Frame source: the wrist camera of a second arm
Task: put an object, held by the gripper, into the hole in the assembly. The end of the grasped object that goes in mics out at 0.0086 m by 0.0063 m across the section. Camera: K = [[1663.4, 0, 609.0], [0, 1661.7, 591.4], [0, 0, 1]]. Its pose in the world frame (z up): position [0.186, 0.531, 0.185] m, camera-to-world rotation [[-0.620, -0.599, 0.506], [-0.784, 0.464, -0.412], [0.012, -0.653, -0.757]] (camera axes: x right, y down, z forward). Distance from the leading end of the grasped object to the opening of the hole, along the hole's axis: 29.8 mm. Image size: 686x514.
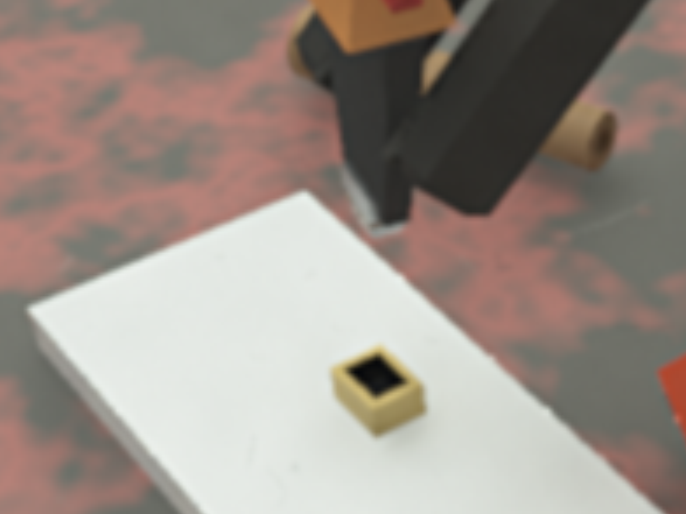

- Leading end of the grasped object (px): (377, 222)
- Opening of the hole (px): (376, 375)
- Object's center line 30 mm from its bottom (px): (372, 35)
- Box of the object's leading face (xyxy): [355, 205, 399, 238]
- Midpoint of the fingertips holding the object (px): (381, 138)
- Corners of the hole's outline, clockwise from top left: (342, 368), (378, 351), (410, 382), (374, 400)
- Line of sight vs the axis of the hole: 49 degrees
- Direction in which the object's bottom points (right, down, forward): [-0.09, 0.59, 0.81]
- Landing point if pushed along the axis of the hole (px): (396, 383)
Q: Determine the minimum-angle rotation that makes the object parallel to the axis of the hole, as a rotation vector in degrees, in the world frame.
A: [-1, 6, 0]
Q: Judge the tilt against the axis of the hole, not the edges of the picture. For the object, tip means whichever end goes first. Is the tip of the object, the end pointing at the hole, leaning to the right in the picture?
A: No
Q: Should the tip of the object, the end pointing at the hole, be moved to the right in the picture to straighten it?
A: Yes
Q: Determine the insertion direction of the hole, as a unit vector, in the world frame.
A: [0.00, 0.00, -1.00]
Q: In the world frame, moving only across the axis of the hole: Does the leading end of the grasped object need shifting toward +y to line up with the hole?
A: Yes
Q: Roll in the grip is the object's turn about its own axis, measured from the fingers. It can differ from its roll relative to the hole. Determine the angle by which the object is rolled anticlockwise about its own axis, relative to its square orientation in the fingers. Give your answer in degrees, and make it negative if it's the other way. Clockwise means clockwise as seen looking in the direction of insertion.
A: -3
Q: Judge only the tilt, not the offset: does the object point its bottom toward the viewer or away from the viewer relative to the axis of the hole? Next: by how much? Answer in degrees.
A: Away, 5 degrees
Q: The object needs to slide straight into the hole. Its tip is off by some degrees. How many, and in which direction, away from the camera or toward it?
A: 5 degrees, away from the camera.
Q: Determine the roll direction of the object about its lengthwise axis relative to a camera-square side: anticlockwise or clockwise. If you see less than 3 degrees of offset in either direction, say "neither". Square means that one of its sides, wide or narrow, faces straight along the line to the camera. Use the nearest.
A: Anticlockwise
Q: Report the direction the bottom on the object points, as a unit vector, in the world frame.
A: [0.11, 0.01, -0.99]
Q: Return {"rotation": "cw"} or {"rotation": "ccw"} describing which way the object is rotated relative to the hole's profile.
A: {"rotation": "cw"}
